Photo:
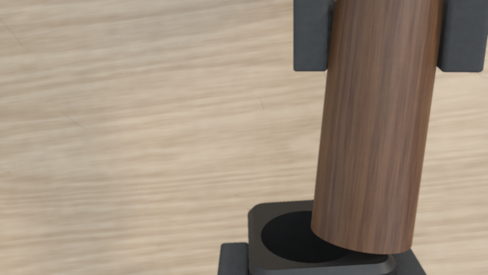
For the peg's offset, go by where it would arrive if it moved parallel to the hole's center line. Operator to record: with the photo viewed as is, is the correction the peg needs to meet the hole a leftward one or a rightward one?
Leftward

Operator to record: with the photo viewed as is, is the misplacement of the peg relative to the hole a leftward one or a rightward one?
Rightward

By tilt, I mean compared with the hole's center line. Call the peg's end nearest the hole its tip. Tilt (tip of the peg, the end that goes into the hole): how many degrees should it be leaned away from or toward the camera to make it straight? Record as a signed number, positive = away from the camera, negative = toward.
12°

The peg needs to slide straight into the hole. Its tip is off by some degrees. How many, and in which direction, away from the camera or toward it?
12 degrees, toward the camera.

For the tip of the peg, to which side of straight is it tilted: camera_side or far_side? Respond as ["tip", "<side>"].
["tip", "camera_side"]

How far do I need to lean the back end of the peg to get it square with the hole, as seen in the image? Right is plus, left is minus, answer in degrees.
-6°

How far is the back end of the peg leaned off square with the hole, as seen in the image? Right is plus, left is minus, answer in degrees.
6°

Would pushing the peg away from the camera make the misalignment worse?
No

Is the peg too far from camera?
No

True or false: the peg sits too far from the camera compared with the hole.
False
